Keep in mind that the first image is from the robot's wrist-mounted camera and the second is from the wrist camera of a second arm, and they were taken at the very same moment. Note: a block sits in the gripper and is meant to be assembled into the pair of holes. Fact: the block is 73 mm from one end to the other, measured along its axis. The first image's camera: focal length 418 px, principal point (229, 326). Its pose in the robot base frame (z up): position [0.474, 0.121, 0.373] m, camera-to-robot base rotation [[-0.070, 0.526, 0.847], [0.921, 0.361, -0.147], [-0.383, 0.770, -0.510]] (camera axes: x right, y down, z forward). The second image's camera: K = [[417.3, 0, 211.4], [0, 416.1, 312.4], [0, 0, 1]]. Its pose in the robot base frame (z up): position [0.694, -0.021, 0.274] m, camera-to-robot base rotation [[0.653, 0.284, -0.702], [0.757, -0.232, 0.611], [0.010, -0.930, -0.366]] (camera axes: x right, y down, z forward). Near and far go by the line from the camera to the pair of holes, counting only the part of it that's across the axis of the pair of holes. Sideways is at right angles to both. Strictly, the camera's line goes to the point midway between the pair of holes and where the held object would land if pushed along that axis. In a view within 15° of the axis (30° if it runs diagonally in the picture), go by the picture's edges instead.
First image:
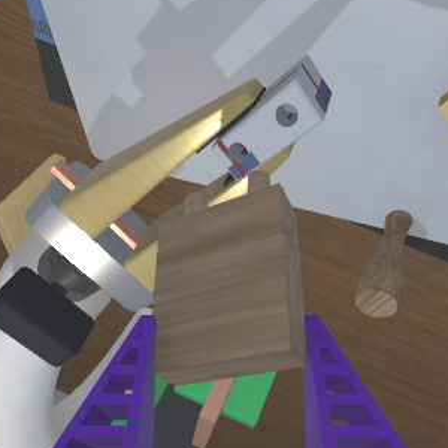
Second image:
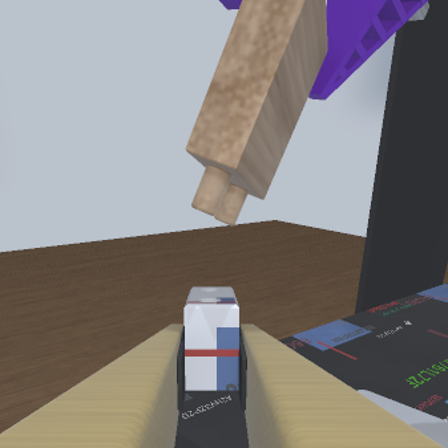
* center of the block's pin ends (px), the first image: (226, 187)
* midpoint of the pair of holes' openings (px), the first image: (261, 135)
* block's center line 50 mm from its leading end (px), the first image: (226, 304)
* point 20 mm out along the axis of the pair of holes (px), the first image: (249, 158)
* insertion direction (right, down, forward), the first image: [0.27, -0.72, 0.64]
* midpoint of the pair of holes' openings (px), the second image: (209, 294)
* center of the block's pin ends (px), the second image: (214, 217)
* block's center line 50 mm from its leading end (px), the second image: (272, 74)
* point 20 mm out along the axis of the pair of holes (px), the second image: (209, 242)
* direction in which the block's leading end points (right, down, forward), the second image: [-0.39, 0.90, 0.18]
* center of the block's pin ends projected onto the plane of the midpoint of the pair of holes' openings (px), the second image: (213, 298)
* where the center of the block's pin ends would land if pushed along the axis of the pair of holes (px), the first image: (245, 152)

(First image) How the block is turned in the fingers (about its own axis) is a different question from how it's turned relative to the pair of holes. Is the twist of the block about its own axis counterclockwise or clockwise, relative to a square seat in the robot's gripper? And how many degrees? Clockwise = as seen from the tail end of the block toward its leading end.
counterclockwise, 26°

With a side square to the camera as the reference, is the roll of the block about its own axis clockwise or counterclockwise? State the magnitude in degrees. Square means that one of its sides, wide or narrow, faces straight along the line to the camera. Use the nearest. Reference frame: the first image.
counterclockwise, 27°

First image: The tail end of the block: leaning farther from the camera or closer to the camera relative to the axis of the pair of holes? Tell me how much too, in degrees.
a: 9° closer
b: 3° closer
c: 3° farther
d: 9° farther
d

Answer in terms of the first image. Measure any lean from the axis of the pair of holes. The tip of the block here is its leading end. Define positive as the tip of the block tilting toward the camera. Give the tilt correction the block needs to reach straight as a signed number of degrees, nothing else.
-9

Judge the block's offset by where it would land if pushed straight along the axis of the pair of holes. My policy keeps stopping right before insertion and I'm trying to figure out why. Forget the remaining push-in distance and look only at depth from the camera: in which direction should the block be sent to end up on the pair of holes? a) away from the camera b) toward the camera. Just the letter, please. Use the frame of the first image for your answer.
b

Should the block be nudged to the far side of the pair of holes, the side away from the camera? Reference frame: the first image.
No

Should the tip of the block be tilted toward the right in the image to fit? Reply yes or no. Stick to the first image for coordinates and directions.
yes

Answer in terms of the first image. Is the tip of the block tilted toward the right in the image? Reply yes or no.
no

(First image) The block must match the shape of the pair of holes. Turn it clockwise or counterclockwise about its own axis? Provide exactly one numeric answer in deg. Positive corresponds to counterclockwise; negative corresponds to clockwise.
18

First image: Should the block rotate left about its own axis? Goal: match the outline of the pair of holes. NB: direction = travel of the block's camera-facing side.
yes

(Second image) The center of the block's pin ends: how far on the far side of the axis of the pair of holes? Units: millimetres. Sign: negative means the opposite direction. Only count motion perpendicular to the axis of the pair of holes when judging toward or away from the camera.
-10

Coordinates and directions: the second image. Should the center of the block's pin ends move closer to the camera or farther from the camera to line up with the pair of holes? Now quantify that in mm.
farther, 10 mm
